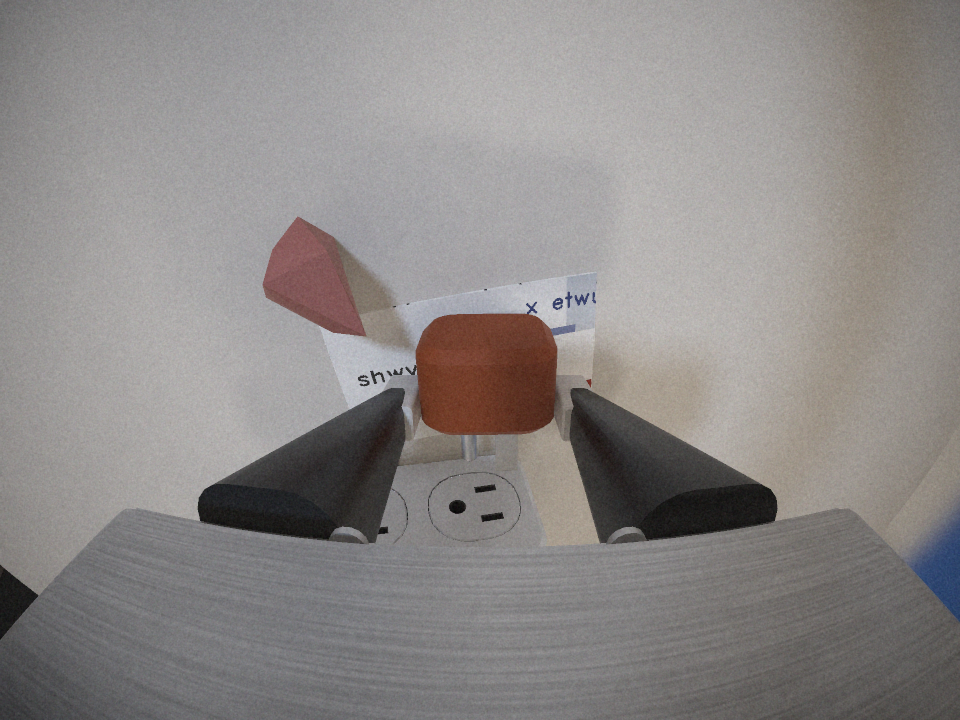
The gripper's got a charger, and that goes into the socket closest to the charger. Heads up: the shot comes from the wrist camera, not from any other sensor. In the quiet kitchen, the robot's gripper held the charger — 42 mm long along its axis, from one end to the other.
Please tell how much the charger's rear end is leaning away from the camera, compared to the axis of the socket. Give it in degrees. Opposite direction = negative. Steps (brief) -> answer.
If it were straight, the charger would be seen about 42° from end-on
It's seen about 53° from end-on
Its rear end leans 53 - 42 = 11° away from the camera, so its tip points towards the camera
So: 11

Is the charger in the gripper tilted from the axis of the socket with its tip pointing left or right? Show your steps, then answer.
Tip at x=489, y=457
30 mm back along its center line: x=487, y=369
If it were straight, that would be at x=491, y=380
The difference has a component of 4.2 px left
At about 3.74 px/mm, that's 4.2 / 3.74 = 1.1 mm
Its rear end leans asin(1.1 / 30) = 2° that way, so its tip points right
So: right

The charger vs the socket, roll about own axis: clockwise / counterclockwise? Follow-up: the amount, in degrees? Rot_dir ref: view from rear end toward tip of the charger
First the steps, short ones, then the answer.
Across its tip, its midline runs from x=462, y=457 to x=515, y=456
Matched to the socket, that would run from x=462, y=460 to x=514, y=453
So it's rolled about 11° clockwise
So: 11 degrees clockwise
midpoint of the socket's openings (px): x=474, y=504
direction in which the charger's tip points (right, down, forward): [0.02, 0.91, 0.42]

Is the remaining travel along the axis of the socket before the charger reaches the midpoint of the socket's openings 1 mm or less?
no
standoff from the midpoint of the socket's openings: 25.4 mm
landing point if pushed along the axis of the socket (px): x=487, y=505
